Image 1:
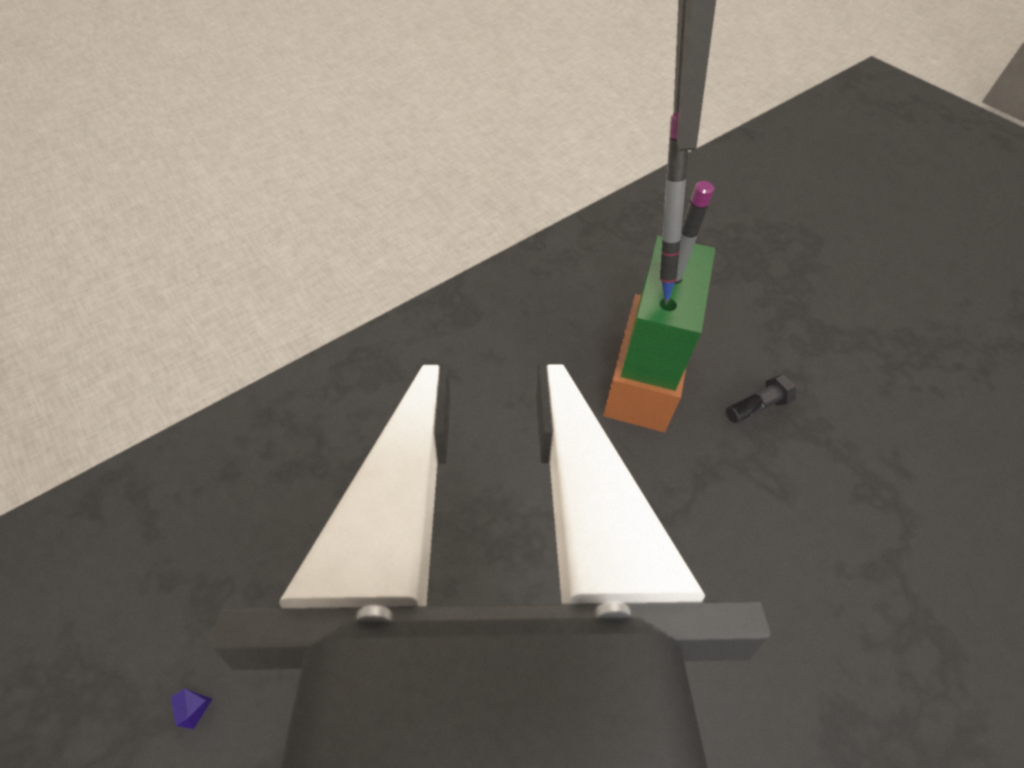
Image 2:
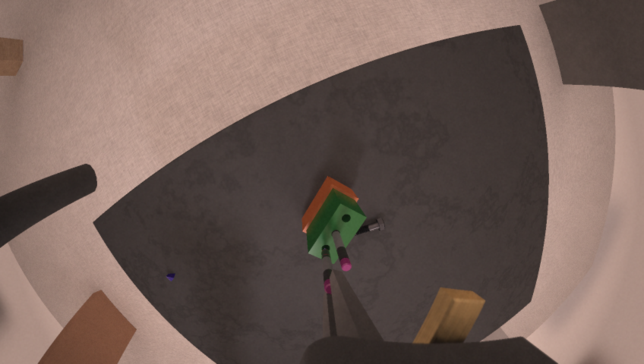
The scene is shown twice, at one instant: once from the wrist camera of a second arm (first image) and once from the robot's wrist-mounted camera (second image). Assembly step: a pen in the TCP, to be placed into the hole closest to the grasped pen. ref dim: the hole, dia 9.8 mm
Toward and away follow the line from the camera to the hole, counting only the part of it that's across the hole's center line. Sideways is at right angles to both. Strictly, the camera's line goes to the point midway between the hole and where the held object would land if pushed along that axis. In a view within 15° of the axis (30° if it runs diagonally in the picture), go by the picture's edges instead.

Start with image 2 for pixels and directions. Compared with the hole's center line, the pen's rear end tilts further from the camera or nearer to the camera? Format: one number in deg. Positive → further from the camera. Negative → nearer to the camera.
-15
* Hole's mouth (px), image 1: [668, 304]
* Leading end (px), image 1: [666, 304]
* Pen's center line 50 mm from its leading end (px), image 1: [672, 220]
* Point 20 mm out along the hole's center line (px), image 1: [677, 278]
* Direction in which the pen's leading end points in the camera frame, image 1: [0.11, 0.74, 0.66]
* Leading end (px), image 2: [324, 248]
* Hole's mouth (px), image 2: [325, 248]
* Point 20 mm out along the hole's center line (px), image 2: [327, 258]
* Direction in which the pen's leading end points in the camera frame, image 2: [-0.03, -0.02, 1.00]
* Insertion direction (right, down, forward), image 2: [-0.10, -0.27, 0.96]
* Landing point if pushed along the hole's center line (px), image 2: [324, 248]
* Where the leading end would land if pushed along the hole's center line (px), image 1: [666, 304]
